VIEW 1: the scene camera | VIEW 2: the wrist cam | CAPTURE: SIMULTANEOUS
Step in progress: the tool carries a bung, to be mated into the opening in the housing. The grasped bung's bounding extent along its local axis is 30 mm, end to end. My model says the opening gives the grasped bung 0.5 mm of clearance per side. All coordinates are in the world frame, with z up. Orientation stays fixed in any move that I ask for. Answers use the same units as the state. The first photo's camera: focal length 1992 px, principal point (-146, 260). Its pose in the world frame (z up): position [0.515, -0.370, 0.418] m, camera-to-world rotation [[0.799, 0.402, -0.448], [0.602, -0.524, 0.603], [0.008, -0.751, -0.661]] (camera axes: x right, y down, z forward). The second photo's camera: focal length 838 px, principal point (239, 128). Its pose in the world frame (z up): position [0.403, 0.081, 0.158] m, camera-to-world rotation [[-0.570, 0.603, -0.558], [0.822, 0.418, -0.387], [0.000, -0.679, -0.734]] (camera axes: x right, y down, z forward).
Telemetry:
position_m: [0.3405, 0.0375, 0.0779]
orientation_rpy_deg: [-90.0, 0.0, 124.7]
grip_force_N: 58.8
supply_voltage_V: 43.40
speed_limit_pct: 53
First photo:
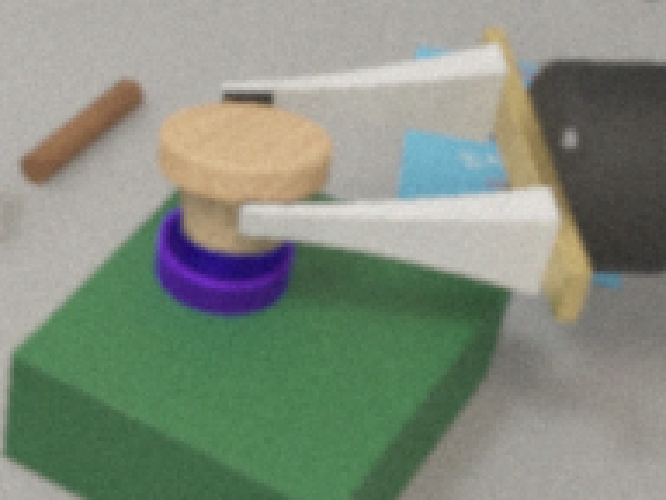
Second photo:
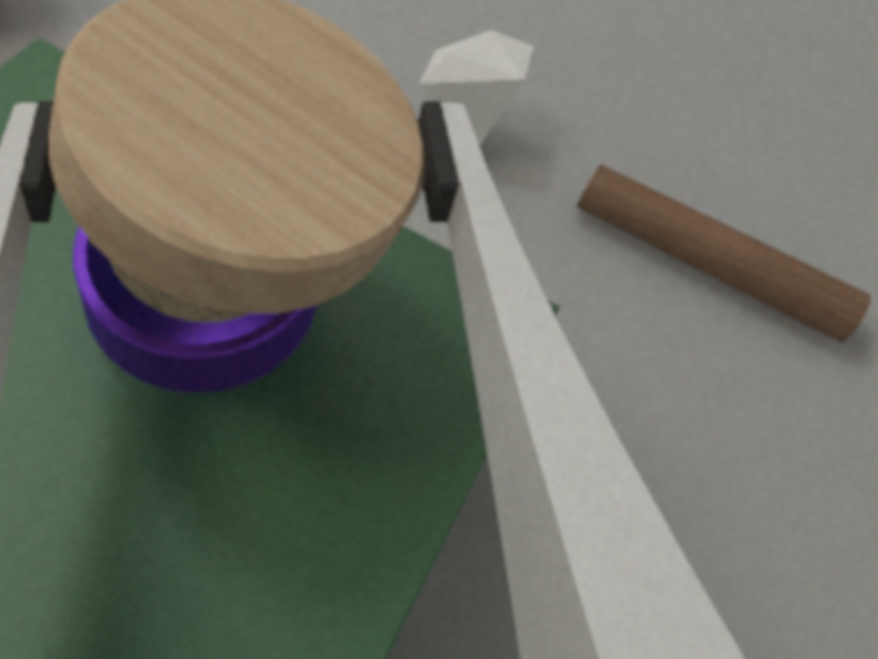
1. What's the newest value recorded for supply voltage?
43.40 V
